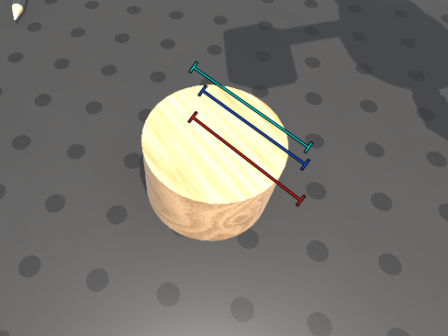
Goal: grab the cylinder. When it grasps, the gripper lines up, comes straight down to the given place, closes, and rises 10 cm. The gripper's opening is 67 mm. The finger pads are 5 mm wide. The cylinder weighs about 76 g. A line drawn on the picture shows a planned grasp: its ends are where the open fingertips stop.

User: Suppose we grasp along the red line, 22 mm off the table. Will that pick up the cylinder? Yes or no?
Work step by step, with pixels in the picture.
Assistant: Open fingertips: (192, 117) and (300, 200)
Way in: a finger hits the cylinder at (197, 90).
Answer: No
